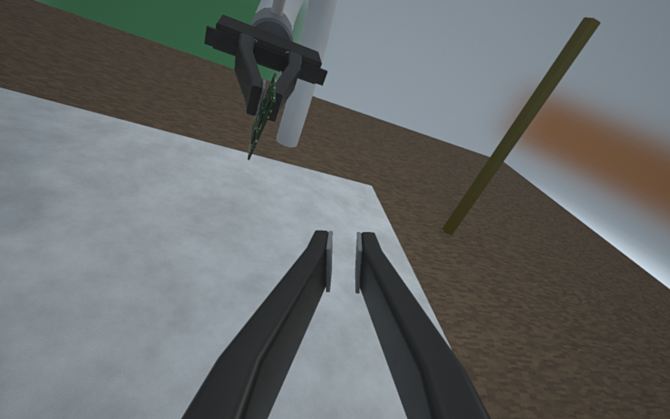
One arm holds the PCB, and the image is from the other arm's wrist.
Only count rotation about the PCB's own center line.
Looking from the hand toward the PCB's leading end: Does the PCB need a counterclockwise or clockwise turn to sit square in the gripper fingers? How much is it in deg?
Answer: clockwise, 8 degrees
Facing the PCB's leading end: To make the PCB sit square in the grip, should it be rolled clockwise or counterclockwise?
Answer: counterclockwise
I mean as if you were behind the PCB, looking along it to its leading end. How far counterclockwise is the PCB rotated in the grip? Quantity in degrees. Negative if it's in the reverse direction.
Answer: 8
